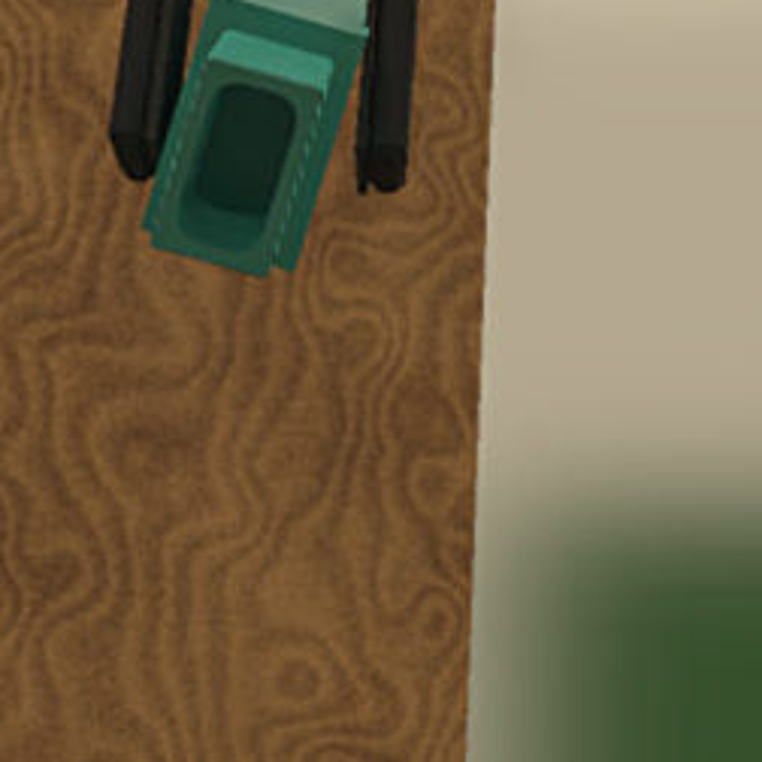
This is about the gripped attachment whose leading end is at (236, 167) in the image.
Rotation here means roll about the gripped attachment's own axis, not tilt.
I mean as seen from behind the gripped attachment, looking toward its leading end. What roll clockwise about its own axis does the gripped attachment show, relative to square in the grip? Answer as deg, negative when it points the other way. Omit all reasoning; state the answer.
-14
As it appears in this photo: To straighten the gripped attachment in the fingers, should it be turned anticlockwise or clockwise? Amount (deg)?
14° anticlockwise
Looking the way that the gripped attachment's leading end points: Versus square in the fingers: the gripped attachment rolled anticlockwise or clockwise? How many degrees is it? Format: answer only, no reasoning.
14° anticlockwise
